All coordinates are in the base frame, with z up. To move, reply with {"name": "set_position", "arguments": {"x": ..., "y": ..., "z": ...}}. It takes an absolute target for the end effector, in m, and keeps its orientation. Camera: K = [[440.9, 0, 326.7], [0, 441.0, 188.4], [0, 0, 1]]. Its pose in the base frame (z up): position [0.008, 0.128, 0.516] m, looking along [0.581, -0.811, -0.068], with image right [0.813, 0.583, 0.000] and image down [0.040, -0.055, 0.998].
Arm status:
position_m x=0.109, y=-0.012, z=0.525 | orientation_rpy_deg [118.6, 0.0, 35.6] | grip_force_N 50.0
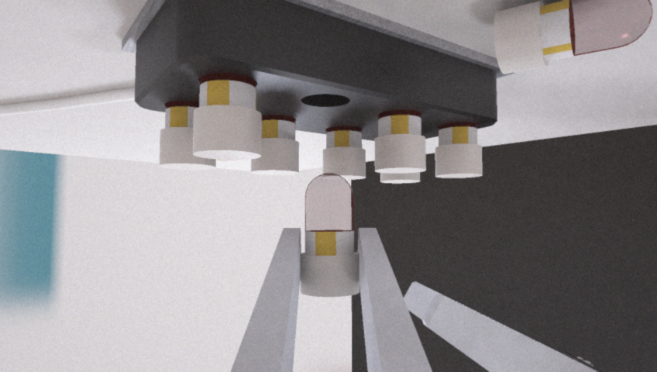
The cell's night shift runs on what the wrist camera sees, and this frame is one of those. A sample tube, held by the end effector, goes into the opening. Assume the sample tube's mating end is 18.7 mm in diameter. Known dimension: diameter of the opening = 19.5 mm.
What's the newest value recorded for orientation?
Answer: [118.6, 0.0, 35.6]
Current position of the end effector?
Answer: x=0.109, y=-0.012, z=0.525
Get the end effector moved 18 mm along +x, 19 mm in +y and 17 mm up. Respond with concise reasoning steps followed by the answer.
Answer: Now at x=0.109, y=-0.012, z=0.525
Move by x=0.018, y=0.019, z=0.017
x: 0.109 + 0.018 = 0.127
y: -0.012 + 0.019 = 0.007
z: 0.525 + 0.017 = 0.542
Answer: {"name": "set_position", "arguments": {"x": 0.127, "y": 0.007, "z": 0.542}}
